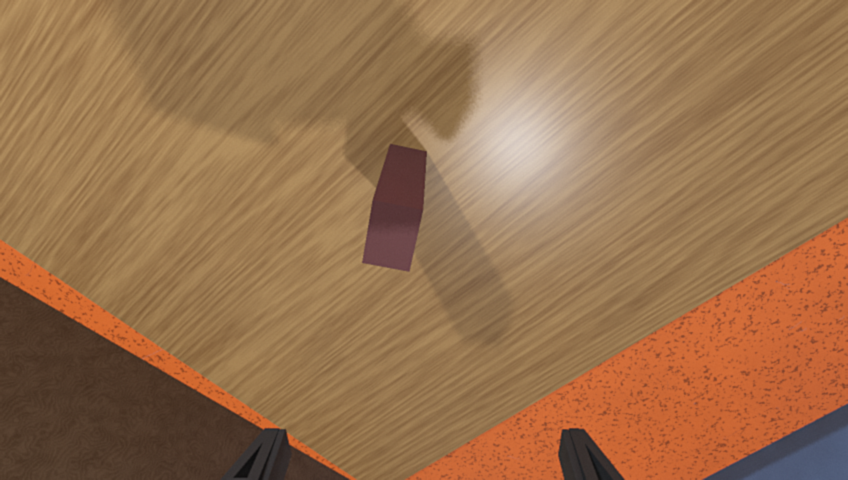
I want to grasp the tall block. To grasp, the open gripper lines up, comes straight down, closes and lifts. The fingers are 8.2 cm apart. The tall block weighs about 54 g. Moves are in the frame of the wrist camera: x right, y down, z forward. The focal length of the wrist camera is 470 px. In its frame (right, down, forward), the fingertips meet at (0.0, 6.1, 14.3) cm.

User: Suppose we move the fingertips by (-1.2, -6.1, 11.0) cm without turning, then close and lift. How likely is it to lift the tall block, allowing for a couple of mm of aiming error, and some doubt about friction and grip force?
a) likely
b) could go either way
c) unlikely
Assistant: b

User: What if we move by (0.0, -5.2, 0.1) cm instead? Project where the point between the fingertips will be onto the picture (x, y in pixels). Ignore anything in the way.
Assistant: (423, 269)
